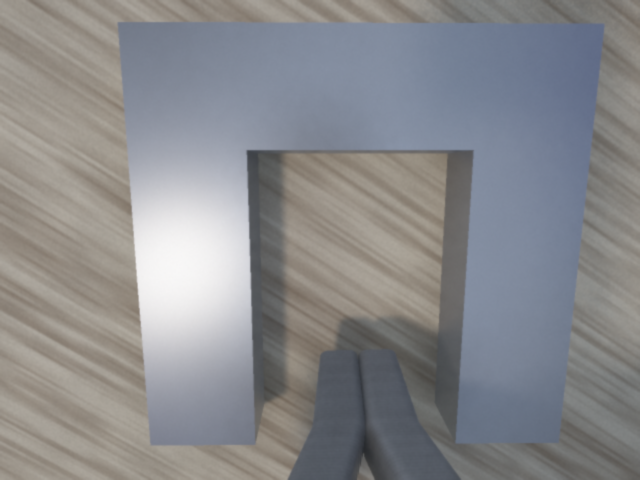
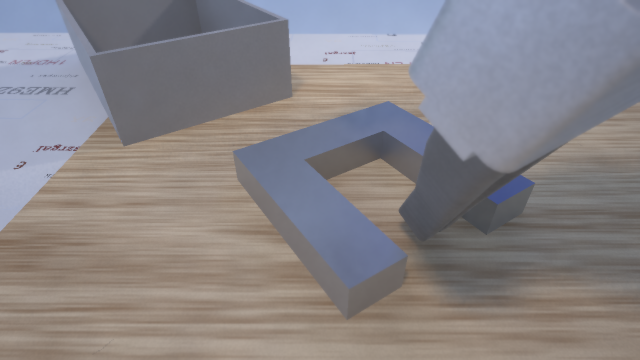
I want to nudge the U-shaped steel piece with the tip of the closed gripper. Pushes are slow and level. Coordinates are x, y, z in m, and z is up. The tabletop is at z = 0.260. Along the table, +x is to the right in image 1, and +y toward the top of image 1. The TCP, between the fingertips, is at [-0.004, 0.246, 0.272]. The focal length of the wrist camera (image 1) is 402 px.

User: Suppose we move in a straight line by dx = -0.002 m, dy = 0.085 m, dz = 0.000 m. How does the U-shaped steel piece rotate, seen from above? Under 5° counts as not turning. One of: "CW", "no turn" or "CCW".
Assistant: no turn

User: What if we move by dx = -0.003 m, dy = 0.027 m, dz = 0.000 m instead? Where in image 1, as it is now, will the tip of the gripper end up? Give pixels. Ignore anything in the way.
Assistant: [344, 274]

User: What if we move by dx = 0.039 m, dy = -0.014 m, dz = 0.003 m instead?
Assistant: [502, 424]
